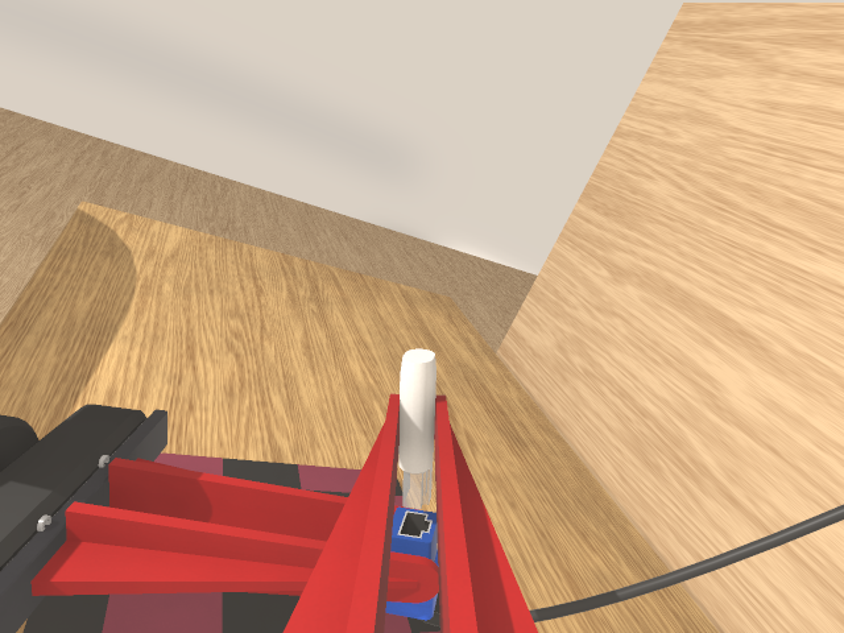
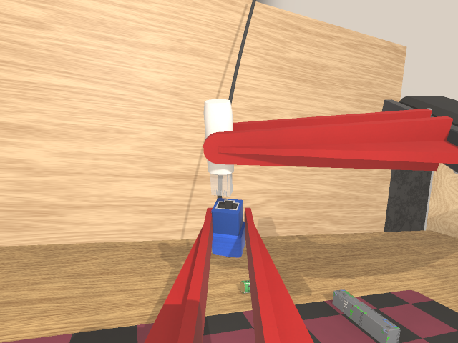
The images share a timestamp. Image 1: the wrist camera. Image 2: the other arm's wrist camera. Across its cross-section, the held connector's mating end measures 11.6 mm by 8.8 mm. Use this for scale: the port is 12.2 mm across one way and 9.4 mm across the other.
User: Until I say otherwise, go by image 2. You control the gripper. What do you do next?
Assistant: Move the held connector 3.0 mm to the right and 0.7 mm toward the viewer. Then guide it straight in.
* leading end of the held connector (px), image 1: (415, 499)
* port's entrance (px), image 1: (413, 524)
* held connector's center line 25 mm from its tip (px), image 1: (416, 437)
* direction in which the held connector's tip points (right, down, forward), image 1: [-0.03, 0.96, 0.28]
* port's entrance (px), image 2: (227, 205)
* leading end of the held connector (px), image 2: (222, 193)
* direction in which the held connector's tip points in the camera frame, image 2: [0.03, 0.90, 0.43]
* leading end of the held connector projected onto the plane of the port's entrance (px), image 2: (222, 205)
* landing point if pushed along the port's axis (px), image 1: (414, 518)
